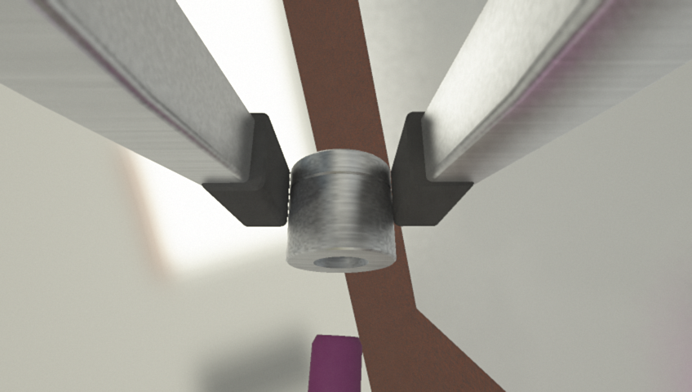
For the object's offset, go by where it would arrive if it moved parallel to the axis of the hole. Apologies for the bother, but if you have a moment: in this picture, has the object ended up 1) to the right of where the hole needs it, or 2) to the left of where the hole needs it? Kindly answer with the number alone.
2
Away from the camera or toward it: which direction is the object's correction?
Toward the camera.
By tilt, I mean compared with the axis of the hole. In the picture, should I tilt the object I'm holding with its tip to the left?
Yes
